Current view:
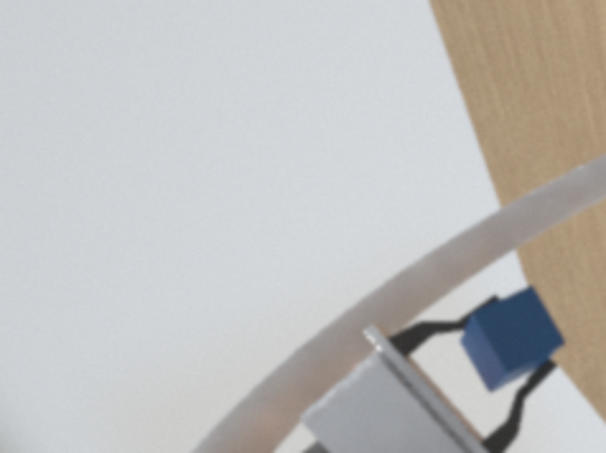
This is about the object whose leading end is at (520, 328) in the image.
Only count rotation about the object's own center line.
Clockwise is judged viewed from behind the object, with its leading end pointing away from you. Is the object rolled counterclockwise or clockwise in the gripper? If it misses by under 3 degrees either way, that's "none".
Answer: Counterclockwise
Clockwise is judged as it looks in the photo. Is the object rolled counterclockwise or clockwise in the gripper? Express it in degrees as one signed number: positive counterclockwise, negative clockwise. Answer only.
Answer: -13
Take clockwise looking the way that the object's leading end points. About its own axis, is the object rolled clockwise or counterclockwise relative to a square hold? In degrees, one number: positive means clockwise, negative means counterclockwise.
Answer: -13
